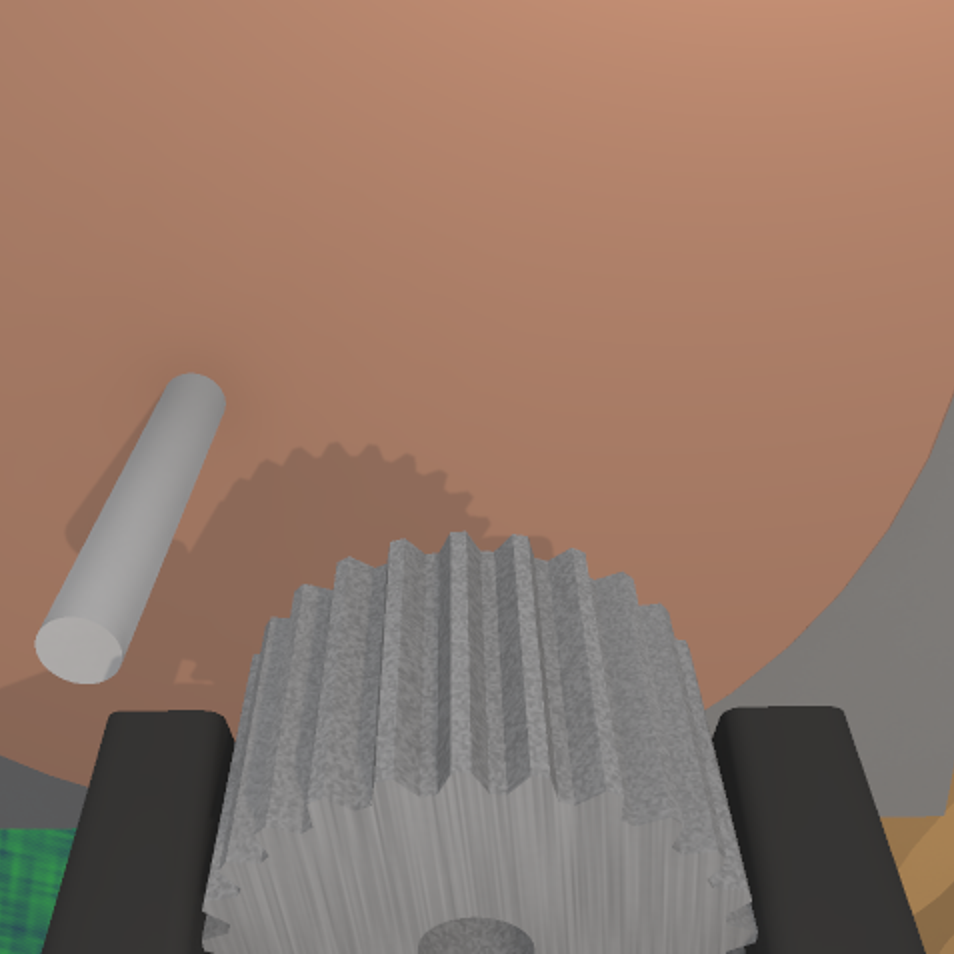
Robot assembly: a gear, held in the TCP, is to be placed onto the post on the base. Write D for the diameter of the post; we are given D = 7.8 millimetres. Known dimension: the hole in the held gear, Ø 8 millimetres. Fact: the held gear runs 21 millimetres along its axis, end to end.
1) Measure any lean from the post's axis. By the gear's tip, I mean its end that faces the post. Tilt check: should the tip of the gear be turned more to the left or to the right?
right
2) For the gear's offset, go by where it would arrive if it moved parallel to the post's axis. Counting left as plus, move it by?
34.0 mm
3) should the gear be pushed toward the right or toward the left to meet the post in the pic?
toward the left
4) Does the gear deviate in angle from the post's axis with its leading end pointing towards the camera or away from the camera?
Towards
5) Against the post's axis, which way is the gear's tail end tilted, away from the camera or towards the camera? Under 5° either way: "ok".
ok
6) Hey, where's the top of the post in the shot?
(78, 651)
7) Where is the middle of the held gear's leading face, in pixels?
(470, 700)
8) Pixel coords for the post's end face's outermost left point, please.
(35, 641)
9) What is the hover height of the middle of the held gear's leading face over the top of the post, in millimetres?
2.9
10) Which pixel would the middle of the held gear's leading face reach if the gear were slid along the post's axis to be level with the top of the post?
(470, 675)
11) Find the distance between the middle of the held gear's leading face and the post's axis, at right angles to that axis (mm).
34.7
